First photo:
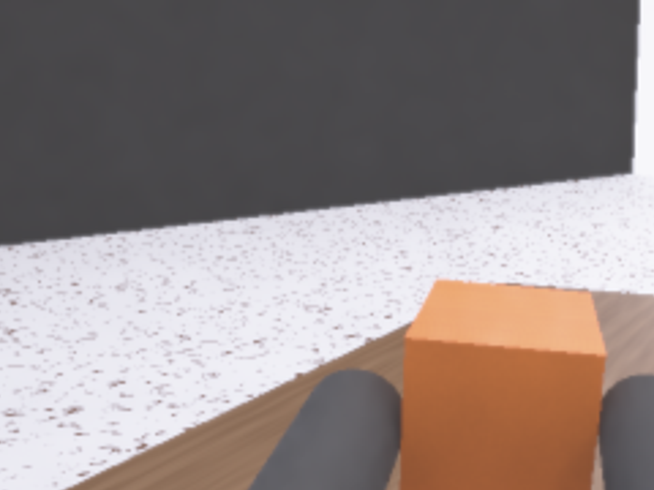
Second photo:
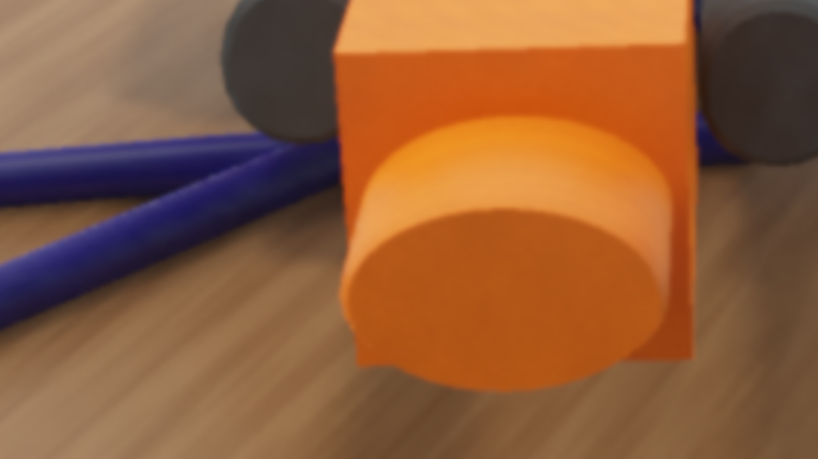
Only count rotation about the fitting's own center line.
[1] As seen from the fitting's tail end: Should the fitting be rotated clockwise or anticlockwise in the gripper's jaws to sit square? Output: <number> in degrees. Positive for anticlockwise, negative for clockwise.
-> 4
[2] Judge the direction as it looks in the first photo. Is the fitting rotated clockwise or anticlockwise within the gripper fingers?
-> Clockwise
